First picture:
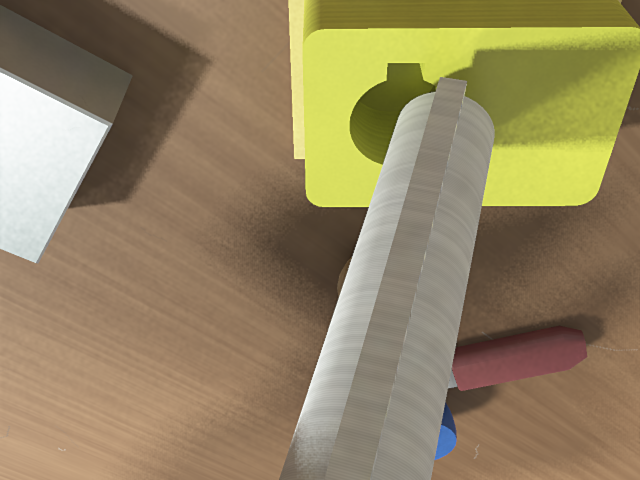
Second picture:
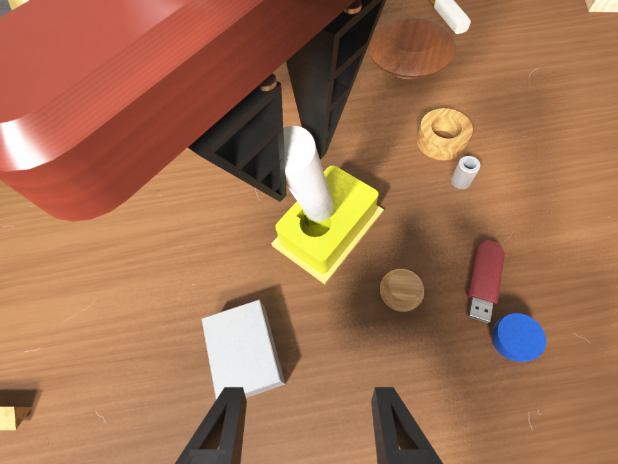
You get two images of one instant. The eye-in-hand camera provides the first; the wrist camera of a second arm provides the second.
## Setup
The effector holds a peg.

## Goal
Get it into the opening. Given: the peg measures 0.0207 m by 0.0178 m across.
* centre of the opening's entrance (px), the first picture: (401, 124)
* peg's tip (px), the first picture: (444, 131)
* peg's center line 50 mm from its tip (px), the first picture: (385, 361)
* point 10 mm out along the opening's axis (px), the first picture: (406, 153)
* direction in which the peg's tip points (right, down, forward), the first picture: [0.28, -0.74, 0.62]
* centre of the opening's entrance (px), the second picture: (315, 222)
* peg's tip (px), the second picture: (319, 207)
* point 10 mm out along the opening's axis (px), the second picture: (314, 214)
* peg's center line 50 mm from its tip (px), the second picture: (308, 184)
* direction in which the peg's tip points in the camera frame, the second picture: [0.13, 0.16, 0.98]
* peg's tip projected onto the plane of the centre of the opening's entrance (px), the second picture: (319, 212)
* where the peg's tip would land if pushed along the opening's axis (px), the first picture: (440, 113)

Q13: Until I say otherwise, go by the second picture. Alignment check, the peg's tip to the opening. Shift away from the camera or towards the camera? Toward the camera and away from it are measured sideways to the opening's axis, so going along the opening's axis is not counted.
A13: towards

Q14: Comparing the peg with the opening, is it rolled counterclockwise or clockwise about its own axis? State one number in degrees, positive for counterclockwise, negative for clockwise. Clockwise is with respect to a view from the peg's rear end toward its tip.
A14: 0

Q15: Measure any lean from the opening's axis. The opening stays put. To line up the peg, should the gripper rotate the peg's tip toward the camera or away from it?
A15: Rotate the tip 17° toward the camera.

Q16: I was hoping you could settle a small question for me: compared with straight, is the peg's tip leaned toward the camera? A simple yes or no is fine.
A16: No

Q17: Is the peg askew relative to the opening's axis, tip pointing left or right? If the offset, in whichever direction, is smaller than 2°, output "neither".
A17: right

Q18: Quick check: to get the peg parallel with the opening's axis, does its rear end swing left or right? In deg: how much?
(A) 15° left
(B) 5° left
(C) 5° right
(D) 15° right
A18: C
